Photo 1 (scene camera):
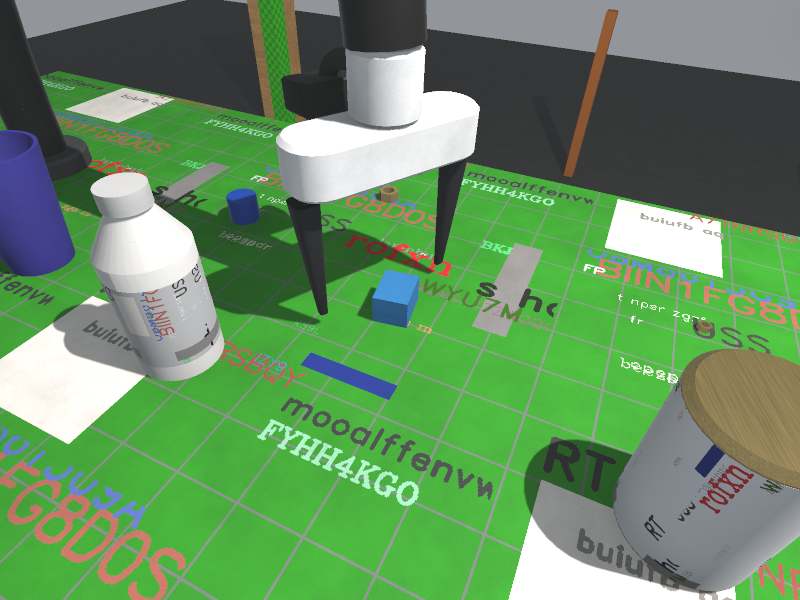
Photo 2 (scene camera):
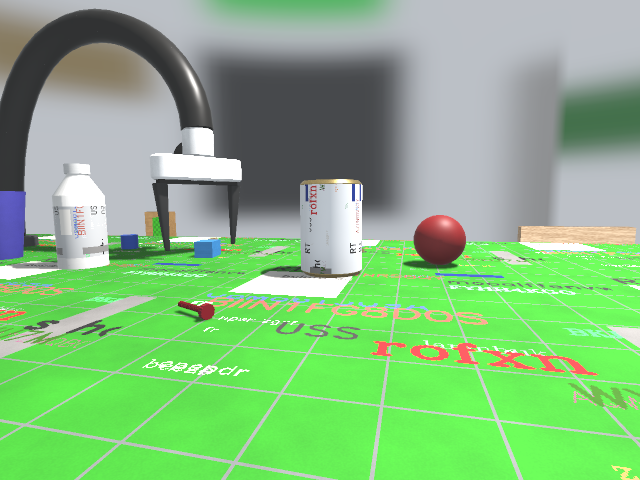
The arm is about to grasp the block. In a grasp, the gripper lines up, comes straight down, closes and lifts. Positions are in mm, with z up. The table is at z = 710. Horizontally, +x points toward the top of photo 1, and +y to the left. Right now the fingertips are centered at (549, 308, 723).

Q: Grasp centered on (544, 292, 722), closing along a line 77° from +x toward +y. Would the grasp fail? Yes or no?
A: No
